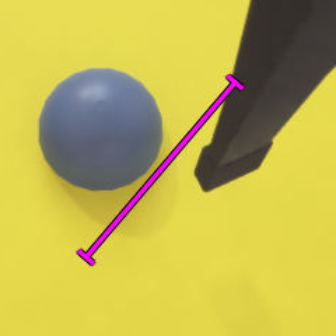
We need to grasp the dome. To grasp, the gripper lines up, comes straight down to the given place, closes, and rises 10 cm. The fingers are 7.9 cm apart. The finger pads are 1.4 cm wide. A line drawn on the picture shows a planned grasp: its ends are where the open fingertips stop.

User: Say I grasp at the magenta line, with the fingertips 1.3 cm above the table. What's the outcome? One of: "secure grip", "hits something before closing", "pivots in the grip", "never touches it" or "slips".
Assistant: never touches it
